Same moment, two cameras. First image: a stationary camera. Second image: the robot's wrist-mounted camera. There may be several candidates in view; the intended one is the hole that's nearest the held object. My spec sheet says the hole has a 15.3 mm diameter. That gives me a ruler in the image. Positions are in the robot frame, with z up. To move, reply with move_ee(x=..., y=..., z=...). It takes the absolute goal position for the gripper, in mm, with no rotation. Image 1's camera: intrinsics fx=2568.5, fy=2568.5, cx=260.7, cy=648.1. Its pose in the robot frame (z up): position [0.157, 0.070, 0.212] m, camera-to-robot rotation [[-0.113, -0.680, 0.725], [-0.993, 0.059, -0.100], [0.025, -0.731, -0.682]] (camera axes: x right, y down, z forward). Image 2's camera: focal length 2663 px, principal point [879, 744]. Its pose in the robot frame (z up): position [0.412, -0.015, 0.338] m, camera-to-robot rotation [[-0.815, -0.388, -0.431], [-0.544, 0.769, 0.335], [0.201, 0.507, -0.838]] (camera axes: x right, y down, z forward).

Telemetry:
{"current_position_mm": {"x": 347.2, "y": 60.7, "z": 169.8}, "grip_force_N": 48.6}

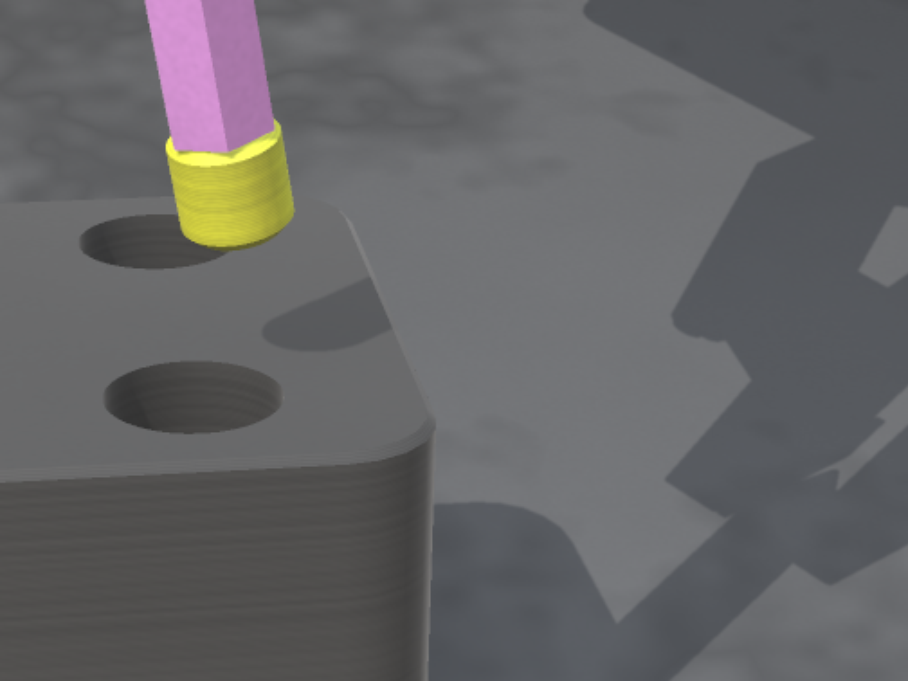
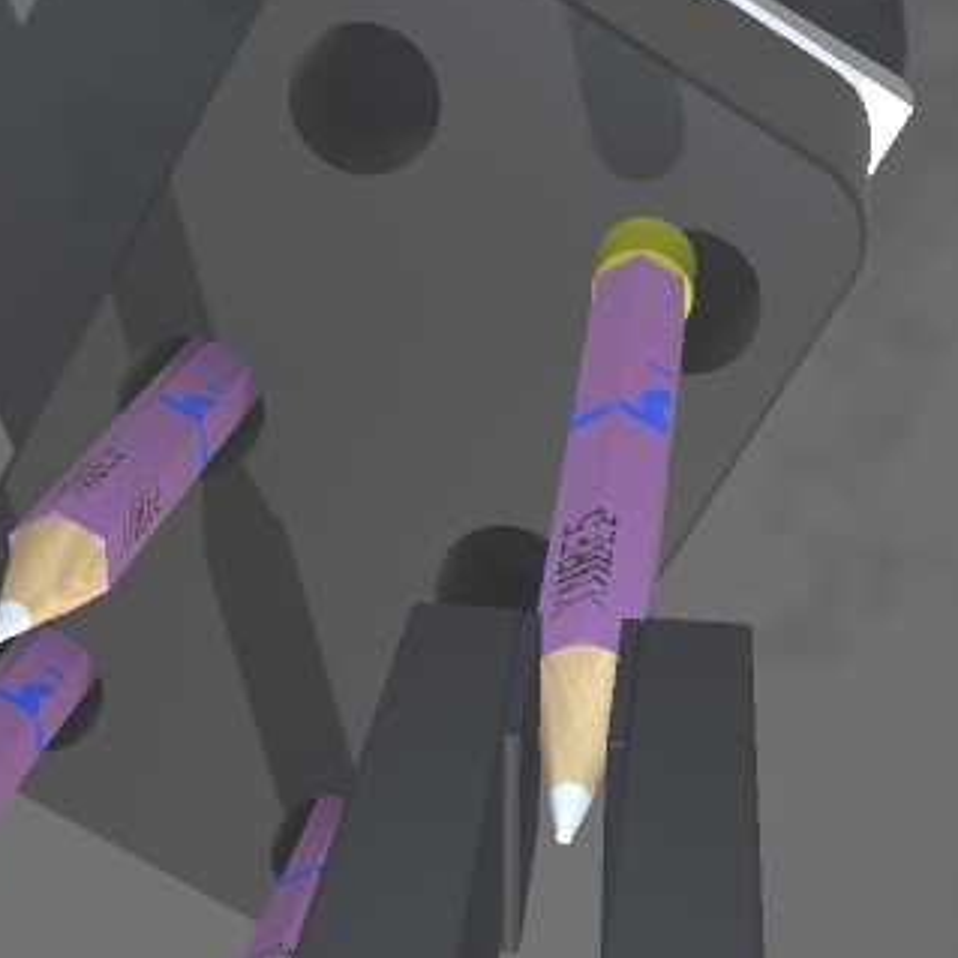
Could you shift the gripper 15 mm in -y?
move_ee(x=347.2, y=45.7, z=169.8)

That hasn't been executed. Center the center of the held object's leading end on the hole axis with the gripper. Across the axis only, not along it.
move_ee(x=340.8, y=65.4, z=171.4)
